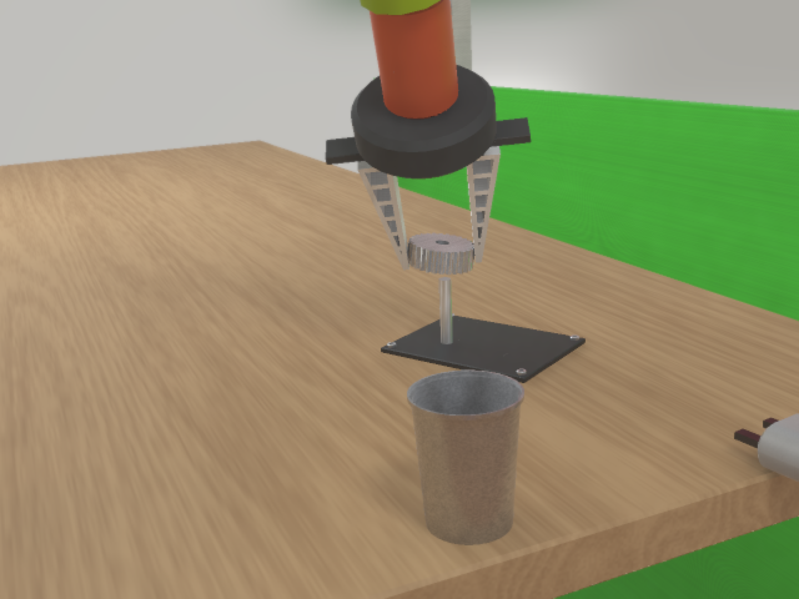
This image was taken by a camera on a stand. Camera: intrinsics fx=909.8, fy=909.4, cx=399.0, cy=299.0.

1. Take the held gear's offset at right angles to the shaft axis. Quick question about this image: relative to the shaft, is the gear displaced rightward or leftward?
It's displaced leftward.

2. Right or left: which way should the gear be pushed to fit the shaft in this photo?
It should be pushed to the right.

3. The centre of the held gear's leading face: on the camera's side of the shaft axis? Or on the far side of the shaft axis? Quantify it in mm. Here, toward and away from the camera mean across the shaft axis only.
Hard to tell from this view: somewhere between 6 mm to the camera's side and 8 mm to the far side. A closer look or another angle would help.

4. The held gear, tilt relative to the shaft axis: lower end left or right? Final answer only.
left

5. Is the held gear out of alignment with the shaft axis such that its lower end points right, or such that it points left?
left

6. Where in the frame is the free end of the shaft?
[444, 278]

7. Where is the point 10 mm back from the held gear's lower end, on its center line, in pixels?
[441, 250]

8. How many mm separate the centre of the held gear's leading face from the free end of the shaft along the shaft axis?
11 mm

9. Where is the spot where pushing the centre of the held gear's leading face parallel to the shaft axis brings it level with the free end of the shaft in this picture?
[440, 279]

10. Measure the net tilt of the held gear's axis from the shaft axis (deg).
8
